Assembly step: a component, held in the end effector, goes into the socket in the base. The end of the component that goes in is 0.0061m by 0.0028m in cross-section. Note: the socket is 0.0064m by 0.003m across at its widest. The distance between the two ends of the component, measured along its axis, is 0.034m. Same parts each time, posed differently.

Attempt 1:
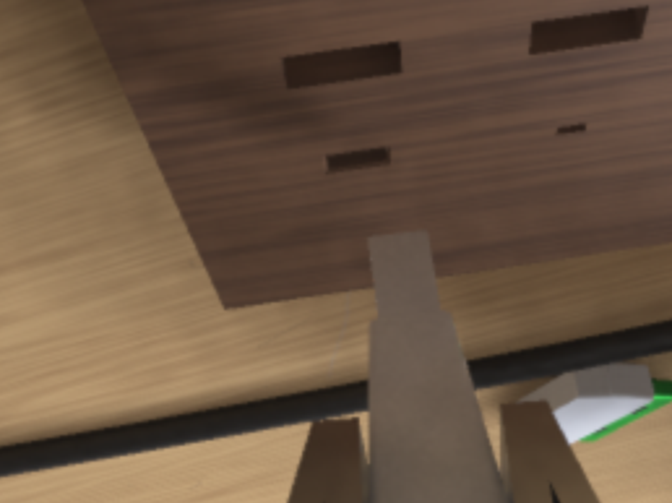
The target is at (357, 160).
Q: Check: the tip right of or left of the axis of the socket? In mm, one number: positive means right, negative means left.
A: +2.9
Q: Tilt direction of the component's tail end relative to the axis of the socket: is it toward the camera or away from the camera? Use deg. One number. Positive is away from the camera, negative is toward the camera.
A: -13
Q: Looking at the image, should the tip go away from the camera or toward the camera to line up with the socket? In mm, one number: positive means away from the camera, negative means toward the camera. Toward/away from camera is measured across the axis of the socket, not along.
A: -0.9
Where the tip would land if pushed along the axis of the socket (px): (384, 160)

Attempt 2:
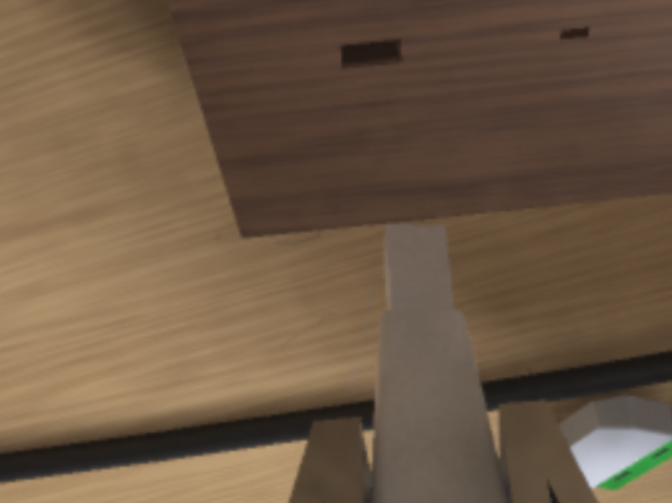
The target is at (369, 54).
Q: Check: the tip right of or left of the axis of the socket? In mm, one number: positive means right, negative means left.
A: +2.6
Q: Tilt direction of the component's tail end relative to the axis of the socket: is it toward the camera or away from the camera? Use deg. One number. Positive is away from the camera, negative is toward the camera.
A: -3
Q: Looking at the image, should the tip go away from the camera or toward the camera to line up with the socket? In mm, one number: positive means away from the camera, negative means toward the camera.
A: -1.1
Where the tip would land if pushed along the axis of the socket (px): (393, 58)

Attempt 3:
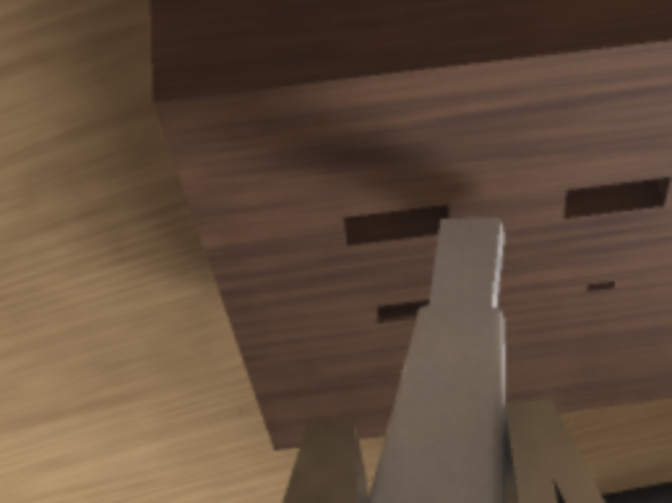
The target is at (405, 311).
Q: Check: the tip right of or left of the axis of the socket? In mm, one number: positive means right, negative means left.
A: +8.6
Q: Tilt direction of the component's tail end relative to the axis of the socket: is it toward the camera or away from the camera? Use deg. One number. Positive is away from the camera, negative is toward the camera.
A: -1
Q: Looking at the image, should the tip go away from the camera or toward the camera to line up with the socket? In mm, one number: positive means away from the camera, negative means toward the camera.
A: +17.9
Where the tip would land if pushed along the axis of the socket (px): (469, 209)

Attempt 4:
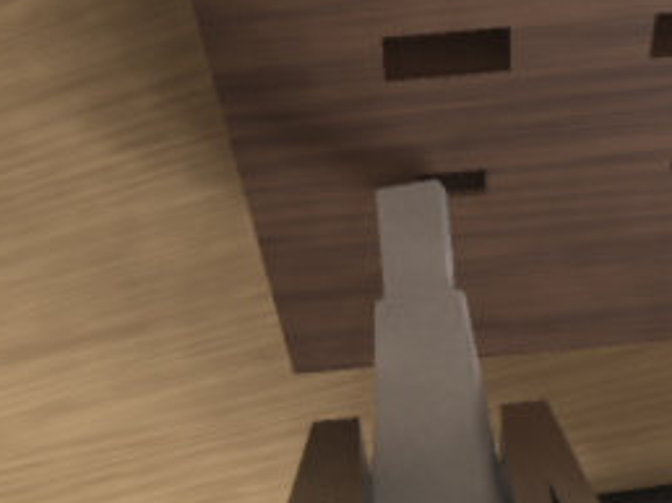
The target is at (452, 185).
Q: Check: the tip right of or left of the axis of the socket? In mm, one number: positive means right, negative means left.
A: -4.0
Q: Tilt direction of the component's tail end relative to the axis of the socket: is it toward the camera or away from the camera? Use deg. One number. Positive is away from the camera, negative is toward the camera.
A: +21
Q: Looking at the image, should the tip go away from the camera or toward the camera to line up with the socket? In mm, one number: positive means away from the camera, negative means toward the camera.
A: +1.2
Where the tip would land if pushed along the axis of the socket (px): (410, 181)

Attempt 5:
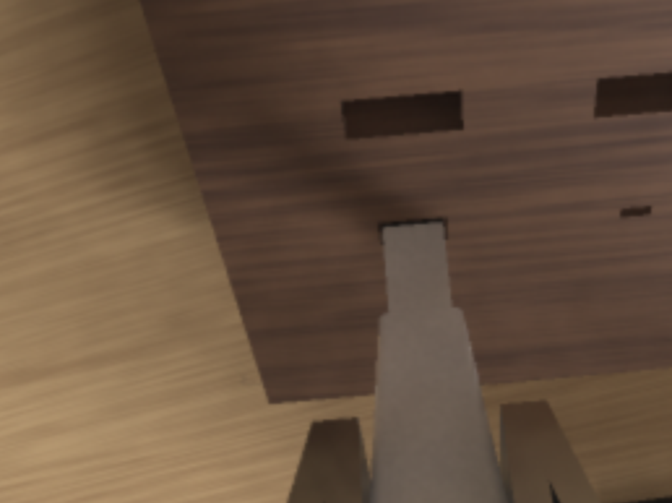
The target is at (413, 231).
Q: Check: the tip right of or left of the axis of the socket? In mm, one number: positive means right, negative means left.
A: 0.0
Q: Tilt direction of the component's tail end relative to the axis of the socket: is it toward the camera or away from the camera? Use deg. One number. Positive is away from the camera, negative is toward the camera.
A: 0
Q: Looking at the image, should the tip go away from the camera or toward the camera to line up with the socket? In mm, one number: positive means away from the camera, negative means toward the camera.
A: 0.0
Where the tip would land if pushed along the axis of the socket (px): (413, 231)
